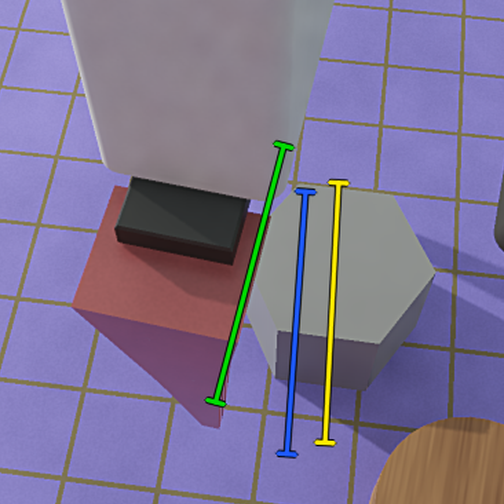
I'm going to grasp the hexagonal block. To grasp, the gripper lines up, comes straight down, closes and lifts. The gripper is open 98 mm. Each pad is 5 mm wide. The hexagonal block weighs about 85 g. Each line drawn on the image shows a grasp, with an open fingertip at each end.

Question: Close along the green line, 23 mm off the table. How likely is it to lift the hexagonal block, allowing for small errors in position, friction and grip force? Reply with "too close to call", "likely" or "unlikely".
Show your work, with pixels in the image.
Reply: Open fingertips: (215, 402) and (283, 145)
Way in: clear.
The fingers overlap it by 17 mm from their tips.
They meet a corner or a slope.
That's too steep for friction to hold.
Answer: unlikely
